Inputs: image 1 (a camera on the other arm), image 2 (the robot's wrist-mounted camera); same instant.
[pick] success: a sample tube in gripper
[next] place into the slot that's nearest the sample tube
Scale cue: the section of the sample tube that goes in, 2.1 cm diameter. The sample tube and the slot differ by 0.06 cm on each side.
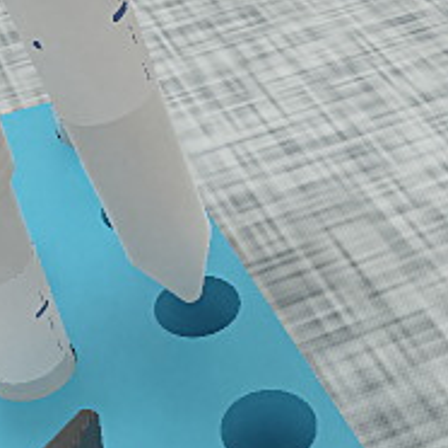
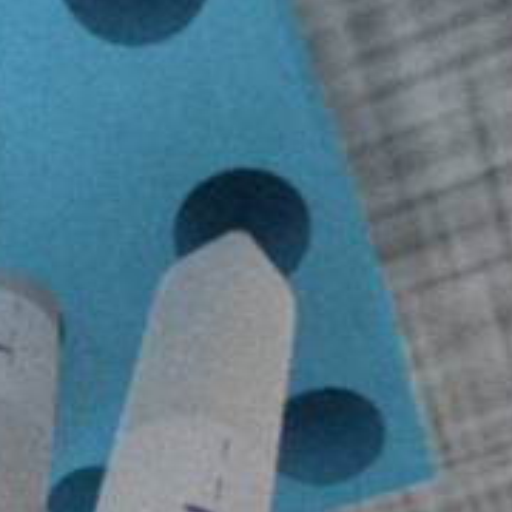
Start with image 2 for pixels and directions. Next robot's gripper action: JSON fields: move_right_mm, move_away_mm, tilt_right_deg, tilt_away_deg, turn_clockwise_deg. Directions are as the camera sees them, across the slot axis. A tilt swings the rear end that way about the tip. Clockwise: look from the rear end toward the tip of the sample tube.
{"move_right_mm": 1.0, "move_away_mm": 0.1, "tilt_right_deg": 9, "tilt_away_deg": -1, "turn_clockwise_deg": 0}
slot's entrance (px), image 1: [197, 305]
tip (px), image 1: [191, 294]
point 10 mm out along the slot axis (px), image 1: [191, 276]
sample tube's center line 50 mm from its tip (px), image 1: [120, 126]
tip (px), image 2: [237, 246]
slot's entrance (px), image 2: [242, 233]
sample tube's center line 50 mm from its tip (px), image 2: [197, 441]
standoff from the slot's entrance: 4.0 mm
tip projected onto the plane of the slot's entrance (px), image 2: [236, 233]
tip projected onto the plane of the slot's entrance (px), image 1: [193, 305]
